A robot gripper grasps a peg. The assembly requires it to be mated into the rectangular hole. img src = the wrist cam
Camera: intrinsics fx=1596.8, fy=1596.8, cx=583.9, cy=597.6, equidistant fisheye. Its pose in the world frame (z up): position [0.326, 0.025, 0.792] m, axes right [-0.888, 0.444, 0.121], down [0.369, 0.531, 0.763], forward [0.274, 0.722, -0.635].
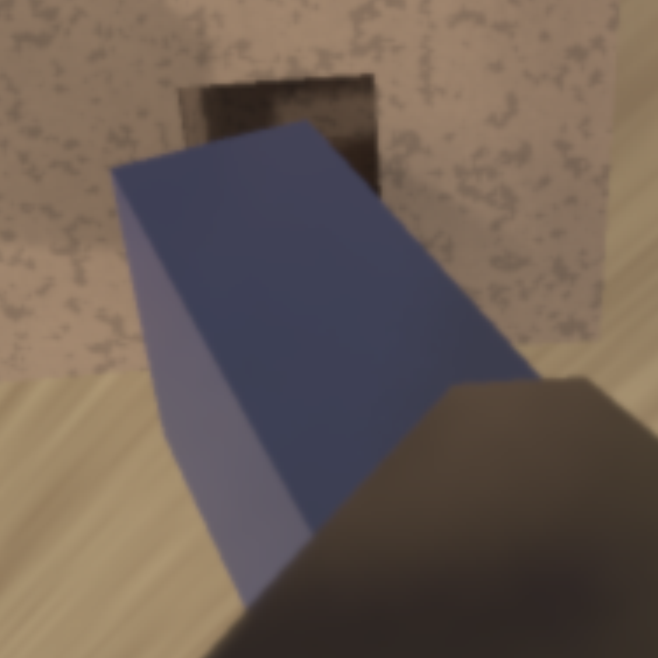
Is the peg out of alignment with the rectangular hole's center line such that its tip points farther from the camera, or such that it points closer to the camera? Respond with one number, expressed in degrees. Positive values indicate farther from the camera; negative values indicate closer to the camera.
14
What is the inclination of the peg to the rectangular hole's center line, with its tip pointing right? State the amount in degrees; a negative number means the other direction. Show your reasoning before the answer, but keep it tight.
Tip at (229, 278)
20 mm back along its center line: (307, 402)
If it were straight, that would be at (218, 467)
The difference has a component of 87.0 px right
At about 15.3 px/mm, that's 87.0 / 15.3 = 5.7 mm
Its rear end leans asin(5.7 / 20) = 17° that way, so its tip points left
Final answer: -17
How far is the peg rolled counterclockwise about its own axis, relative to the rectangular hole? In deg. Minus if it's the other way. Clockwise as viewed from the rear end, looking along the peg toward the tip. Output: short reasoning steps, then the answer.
Across its tip, its midline runs from (142, 302) to (315, 256)
Matched to the rectangular hole, that would run from (142, 300) to (315, 257)
So it's rolled about 1° counterclockwise
Final answer: 1
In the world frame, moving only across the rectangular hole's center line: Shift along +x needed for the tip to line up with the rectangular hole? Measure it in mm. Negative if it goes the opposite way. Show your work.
Move right ≈ 4.2 mm, along [-0.80, 0.60, 0.00]
Move farther from the camera ≈ -0.5 mm, along [0.60, 0.80, 0.00]
x: 4.2 × -0.8 + -0.5 × 0.6 = -3.7 mm
Final answer: -3.7
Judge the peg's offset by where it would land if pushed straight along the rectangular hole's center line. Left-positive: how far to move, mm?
-4.2 mm
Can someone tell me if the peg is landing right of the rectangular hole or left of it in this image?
It's landing left of it.
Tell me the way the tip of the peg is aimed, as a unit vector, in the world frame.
[0.37, 0.02, -0.93]
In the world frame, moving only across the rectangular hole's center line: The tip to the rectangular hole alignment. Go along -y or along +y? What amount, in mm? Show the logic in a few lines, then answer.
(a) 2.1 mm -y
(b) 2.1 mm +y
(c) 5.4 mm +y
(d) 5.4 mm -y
Move right ≈ 4.2 mm, along [-0.80, 0.60, 0.00]
Move farther from the camera ≈ -0.5 mm, along [0.60, 0.80, 0.00]
y: 4.2 × 0.6 + -0.5 × 0.8 = 2.1 mm
Final answer: b
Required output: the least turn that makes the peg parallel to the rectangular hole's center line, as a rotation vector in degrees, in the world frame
[-1, 22, 0]
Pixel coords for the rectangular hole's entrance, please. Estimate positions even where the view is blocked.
(287, 201)
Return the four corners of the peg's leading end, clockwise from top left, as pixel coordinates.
(117, 170), (298, 126), (331, 376), (167, 423)
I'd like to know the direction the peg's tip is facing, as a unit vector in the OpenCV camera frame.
[-0.43, -0.56, 0.71]
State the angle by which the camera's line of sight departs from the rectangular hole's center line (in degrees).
36 degrees
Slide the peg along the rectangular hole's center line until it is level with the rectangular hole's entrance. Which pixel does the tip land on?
(234, 204)
